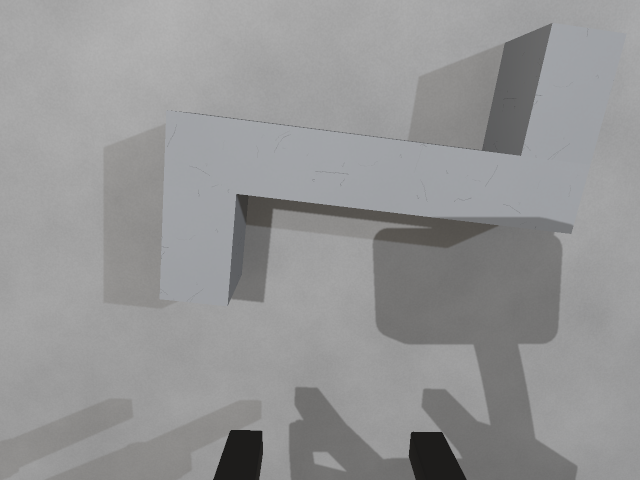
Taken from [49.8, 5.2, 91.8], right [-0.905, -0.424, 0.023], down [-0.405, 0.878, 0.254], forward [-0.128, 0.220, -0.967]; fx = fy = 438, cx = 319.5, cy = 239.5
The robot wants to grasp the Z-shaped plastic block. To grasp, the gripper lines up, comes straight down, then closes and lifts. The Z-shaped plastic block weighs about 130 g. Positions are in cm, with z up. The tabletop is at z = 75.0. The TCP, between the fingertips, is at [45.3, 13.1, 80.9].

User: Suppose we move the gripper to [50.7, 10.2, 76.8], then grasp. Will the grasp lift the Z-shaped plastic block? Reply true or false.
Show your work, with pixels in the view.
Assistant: Open fingertips: [166, 245] and [288, 247]
Their height above the table: 1.8 cm
Way in: clear.
The fingers overlap it by 1.4 cm from their tips.
Width at the pads: 2.2 cm
Once gripped, the pads press on it head-on.
Weight: about 130 g
Center of mass: [371, 169], 6.4 cm horizontally from the middle of where it's gripped
The pads can hold that.
Answer: true

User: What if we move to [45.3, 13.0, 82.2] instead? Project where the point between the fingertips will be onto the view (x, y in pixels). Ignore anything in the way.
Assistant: [341, 476]

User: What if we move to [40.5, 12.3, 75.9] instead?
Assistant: [442, 384]
